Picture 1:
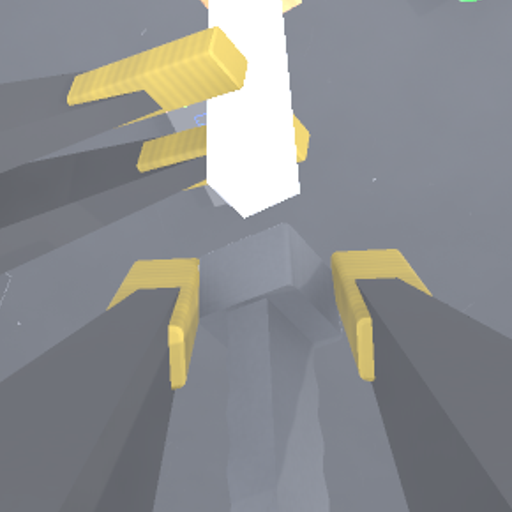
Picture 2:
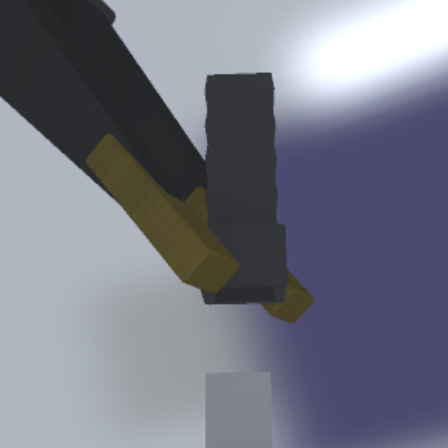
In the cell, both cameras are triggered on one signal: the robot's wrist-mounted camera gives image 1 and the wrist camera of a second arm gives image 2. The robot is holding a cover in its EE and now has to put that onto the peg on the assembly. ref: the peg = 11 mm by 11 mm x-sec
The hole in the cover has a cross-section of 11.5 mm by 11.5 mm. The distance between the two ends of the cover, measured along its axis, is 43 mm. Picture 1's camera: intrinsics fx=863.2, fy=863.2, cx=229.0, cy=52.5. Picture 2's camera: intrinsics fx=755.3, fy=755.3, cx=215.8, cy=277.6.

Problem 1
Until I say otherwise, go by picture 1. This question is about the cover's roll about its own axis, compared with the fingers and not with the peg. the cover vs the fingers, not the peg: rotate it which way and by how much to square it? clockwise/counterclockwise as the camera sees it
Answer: clockwise, 29°
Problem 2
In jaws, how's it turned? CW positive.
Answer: -29°
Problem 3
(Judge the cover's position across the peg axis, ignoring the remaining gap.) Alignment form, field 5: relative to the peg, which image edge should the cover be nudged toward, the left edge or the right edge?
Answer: Left edge
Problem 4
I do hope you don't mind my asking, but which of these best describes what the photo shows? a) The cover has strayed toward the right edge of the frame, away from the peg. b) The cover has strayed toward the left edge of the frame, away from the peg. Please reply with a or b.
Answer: a
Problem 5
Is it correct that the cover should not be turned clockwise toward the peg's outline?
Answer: Yes
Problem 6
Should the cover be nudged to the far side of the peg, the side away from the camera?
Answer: No
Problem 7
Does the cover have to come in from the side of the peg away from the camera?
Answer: Yes
